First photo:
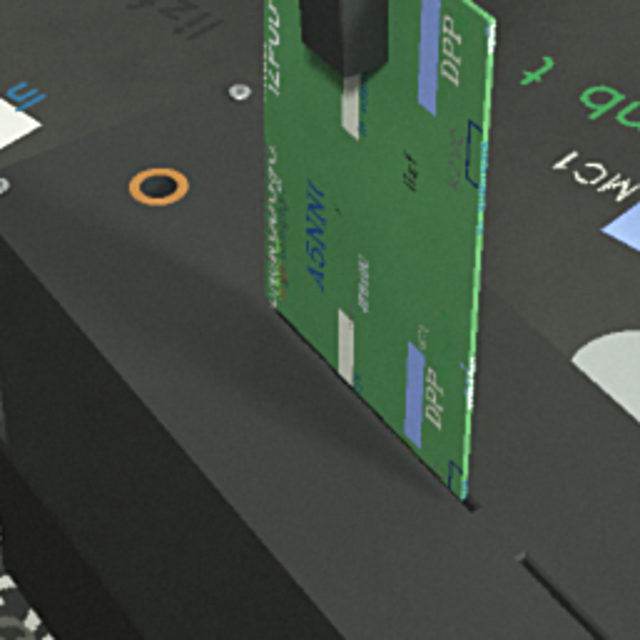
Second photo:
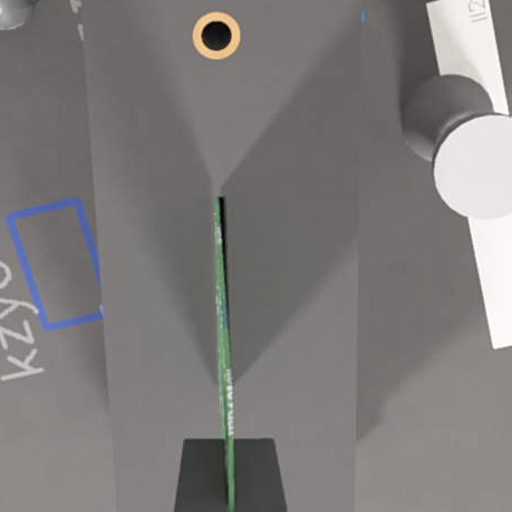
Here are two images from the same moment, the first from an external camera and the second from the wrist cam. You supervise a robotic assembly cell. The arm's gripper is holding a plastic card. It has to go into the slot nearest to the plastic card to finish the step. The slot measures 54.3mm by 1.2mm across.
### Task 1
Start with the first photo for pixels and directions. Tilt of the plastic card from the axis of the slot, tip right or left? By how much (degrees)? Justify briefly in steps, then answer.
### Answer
Tip at (360, 392)
50 mm back along its center line: (366, 138)
If it were straight, that would be at (359, 139)
The difference has a component of 7.0 px right
At about 6.94 px/mm, that's 7.0 / 6.94 = 1.0 mm
Its rear end leans asin(1.0 / 50) = 1° that way, so its tip points left
So: Left, 1°

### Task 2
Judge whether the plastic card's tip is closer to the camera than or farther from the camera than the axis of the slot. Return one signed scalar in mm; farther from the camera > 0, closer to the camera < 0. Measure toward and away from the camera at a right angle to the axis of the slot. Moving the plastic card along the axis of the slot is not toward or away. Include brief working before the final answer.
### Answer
The first photo: tip at (360, 392), slot at (368, 401)
The second photo: tip at (218, 303), slot at (224, 301)
Let g be the gap along the axis, d the offset away from the first photo's camera, and s the offset to the right in the first photo
s ≈ -1.4 mm
In the first photo it looks 1.3 mm out along the axis: 0.72 g + 0.69 d = 1.3
In the second photo it looks 0.5 mm out along the axis: 0.42 g - 0.75 d + 0.51 s = 0.5
Solving: g = 2.2 mm, d = -0.4 mm
So: -0.4
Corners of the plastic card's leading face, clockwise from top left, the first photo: (270, 302), (274, 300), (460, 492), (455, 495)
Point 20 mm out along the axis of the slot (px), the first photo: (368, 305)
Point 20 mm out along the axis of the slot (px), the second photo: (225, 339)
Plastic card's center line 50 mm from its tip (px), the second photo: (225, 414)
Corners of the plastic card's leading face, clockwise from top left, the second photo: (214, 204), (218, 204), (223, 396), (219, 396)
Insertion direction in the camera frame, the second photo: [0.06, -0.31, 0.95]
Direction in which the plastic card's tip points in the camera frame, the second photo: [0.04, -0.31, 0.95]
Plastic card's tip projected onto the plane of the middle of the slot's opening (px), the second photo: (218, 299)
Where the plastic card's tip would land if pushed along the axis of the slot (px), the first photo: (360, 402)

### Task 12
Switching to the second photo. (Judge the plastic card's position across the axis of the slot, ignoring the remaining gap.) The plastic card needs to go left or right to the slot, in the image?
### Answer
Right

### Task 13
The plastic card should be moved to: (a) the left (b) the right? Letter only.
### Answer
b
